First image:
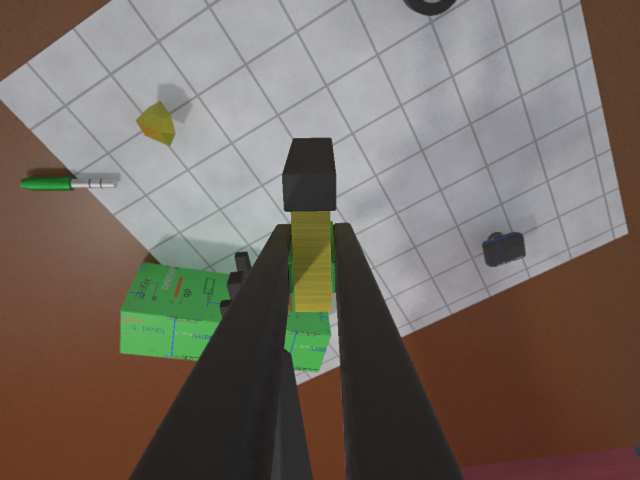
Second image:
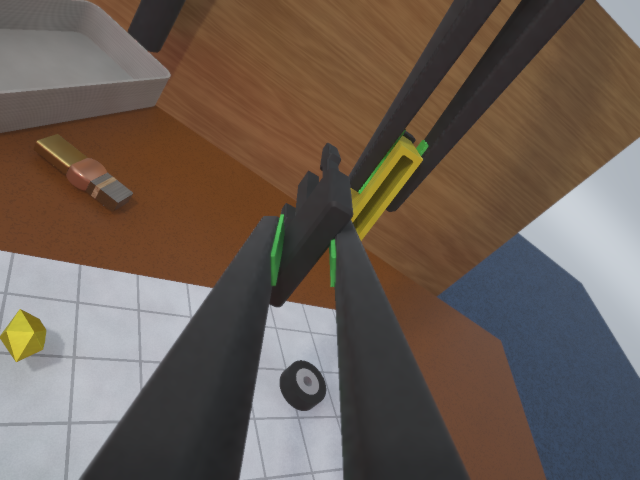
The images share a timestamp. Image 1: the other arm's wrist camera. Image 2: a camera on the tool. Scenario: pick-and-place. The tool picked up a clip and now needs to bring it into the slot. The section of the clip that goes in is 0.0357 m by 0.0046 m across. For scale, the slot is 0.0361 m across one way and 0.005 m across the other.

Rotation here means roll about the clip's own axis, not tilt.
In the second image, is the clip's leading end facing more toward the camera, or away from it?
Away
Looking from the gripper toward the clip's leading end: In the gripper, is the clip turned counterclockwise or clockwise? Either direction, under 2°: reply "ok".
Clockwise
